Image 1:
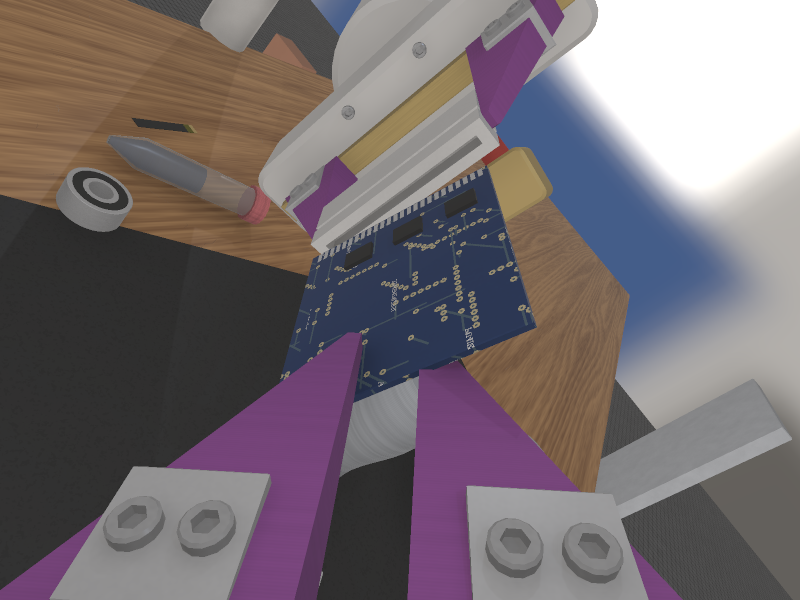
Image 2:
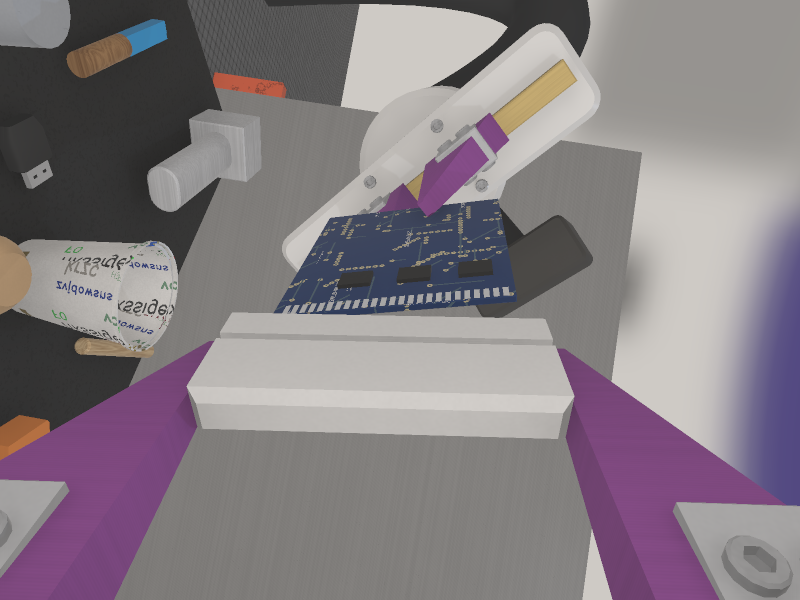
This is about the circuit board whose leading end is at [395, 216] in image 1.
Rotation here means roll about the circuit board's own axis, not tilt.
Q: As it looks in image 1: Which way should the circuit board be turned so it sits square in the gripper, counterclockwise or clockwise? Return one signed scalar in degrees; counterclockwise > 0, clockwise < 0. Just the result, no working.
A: -31

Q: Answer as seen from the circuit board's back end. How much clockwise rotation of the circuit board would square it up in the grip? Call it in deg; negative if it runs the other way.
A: 31

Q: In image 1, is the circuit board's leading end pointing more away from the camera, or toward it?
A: away
